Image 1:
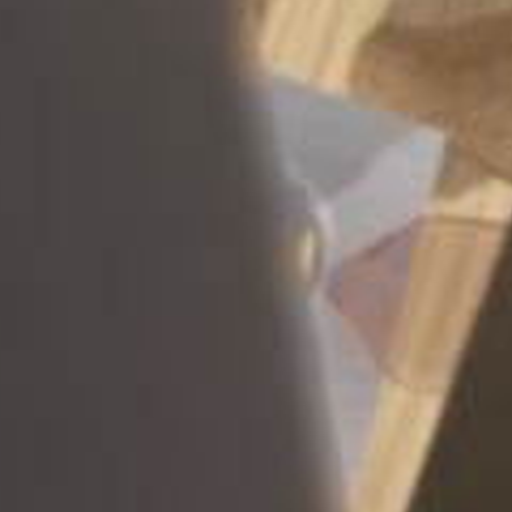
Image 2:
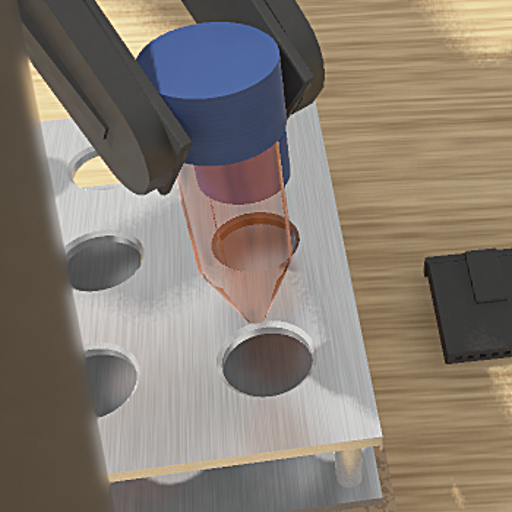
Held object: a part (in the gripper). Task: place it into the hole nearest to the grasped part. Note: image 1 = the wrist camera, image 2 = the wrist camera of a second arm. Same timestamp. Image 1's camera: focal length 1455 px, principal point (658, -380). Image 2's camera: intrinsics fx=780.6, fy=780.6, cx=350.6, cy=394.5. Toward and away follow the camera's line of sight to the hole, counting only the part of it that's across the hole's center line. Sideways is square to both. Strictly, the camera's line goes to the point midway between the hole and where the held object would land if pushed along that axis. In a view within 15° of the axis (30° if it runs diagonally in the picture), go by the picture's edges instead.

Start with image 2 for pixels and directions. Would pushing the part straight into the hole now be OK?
Yes. It's lined up and straight, so slide it straight in.
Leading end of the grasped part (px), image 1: (337, 282)
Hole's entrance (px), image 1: (263, 263)
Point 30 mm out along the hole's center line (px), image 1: (469, 300)
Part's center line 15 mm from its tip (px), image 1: (443, 302)
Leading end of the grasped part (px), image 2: (255, 315)
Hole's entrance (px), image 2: (266, 357)
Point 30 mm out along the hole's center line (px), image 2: (242, 228)
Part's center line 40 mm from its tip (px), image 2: (214, 99)
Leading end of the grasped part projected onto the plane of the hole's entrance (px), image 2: (264, 359)
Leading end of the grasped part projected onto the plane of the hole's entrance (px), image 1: (264, 269)
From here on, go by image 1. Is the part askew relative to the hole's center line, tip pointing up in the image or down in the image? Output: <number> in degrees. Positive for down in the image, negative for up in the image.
0
